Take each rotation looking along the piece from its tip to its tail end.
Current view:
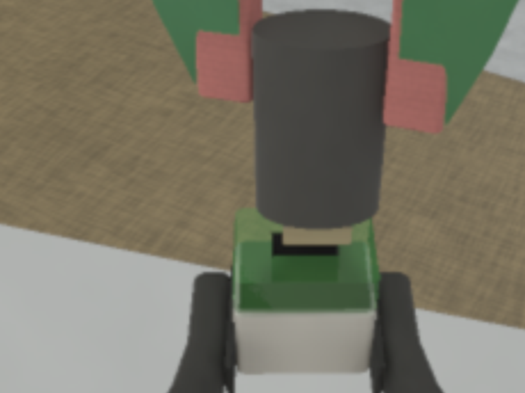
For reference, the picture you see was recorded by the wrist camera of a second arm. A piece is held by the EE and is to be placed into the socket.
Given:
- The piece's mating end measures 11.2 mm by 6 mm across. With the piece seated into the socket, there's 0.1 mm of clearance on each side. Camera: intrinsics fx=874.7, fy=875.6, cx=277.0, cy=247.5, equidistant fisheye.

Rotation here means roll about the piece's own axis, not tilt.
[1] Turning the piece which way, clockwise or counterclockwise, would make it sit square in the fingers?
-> counterclockwise

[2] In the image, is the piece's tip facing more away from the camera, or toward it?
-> away
